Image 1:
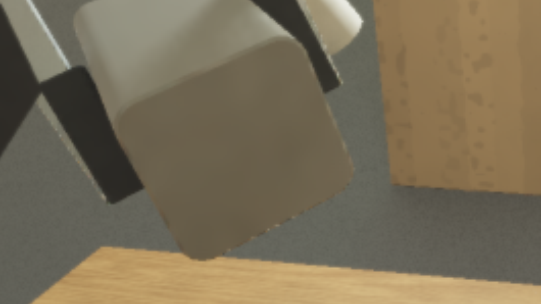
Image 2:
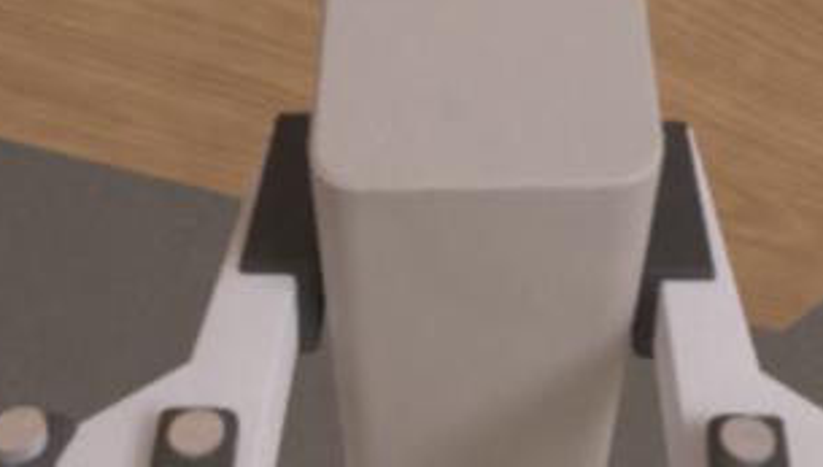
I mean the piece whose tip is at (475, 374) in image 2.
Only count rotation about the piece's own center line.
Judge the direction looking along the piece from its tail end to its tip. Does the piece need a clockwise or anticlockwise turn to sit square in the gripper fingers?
clockwise
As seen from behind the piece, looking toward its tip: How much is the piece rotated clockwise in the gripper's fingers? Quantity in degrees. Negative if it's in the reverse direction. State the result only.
-2.3
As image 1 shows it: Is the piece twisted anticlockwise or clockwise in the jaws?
clockwise
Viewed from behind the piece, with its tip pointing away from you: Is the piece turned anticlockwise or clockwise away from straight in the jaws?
anticlockwise
